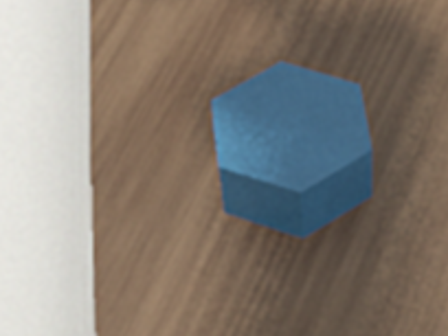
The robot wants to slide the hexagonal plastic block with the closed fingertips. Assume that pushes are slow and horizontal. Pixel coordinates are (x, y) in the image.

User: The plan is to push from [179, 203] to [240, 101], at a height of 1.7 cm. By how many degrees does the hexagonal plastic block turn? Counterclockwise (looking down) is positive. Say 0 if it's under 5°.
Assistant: -24
